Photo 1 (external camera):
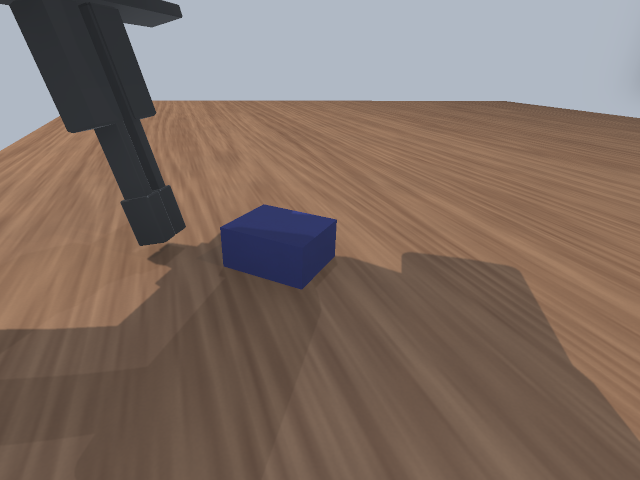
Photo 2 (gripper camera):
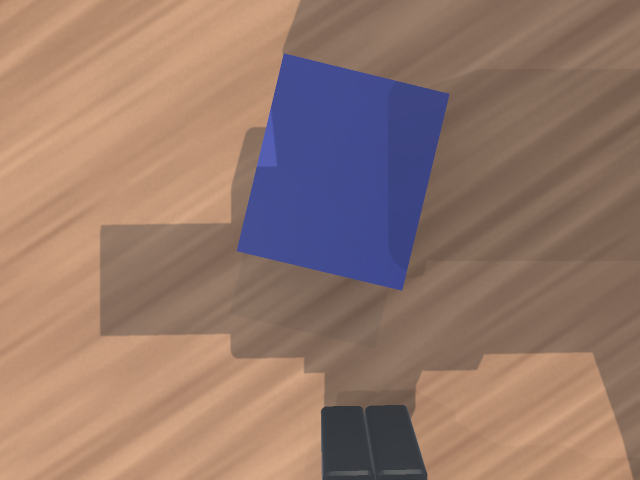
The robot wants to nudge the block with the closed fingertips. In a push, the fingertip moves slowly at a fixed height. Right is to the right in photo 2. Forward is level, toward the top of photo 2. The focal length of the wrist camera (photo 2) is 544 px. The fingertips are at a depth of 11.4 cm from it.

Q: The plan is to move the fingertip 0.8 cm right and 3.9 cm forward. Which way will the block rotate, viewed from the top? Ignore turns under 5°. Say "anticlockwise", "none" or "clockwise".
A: anticlockwise

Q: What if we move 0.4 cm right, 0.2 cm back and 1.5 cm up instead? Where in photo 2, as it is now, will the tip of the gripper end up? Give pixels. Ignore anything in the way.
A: (392, 476)
